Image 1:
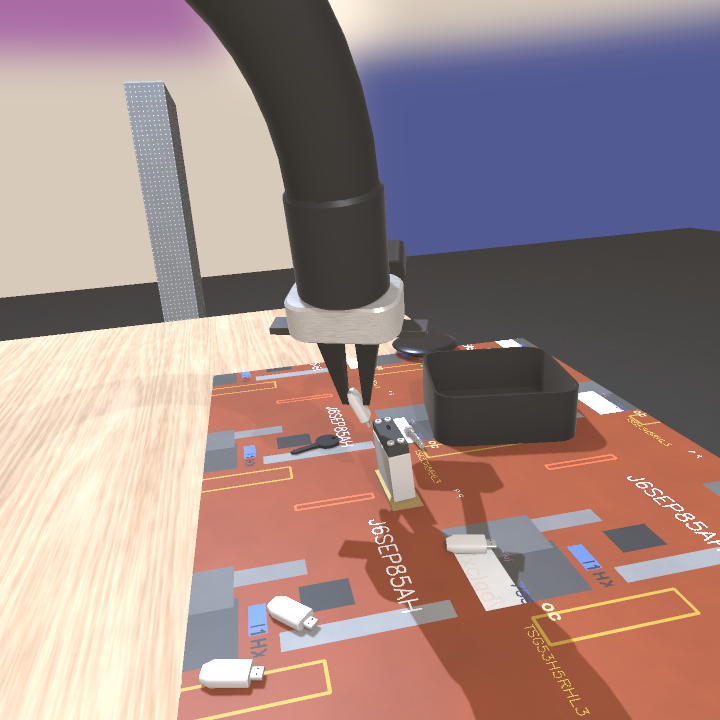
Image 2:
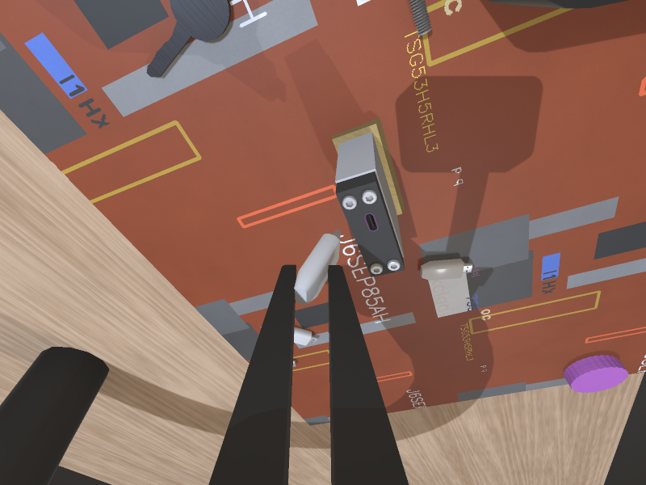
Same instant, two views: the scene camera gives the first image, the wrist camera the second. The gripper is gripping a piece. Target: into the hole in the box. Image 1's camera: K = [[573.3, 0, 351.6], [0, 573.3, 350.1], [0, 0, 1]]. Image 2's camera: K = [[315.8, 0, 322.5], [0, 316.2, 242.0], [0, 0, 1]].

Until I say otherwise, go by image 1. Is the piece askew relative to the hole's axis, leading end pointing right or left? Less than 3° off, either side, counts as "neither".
Right
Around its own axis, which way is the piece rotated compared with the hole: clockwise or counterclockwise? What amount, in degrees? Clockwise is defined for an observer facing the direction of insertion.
24° clockwise
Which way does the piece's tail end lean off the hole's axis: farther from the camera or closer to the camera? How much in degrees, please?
1° farther
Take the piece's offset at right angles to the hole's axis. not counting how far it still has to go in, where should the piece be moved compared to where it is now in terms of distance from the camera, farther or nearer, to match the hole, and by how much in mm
farther, 2 mm
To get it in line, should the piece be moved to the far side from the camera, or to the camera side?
To the far side from the camera, 2 mm.
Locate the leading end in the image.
(370, 425)
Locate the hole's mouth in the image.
(388, 427)
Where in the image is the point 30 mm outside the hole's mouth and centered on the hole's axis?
(384, 394)
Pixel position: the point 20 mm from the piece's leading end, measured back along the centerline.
(358, 405)
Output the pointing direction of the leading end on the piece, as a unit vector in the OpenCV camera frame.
[0.47, 0.83, 0.29]
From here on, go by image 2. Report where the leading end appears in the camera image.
(337, 236)
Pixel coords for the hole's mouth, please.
(371, 222)
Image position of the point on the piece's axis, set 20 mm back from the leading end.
(317, 268)
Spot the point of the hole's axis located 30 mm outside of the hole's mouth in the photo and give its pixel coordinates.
(374, 273)
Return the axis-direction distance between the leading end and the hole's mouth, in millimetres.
5
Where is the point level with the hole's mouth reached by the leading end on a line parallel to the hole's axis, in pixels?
(338, 229)
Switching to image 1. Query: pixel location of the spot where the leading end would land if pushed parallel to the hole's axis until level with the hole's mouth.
(371, 430)
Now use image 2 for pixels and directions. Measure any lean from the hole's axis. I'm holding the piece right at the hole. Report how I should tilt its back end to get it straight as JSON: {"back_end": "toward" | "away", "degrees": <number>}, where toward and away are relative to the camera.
{"back_end": "toward", "degrees": 2}
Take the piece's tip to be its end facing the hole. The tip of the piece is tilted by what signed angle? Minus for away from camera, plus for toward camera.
+2°
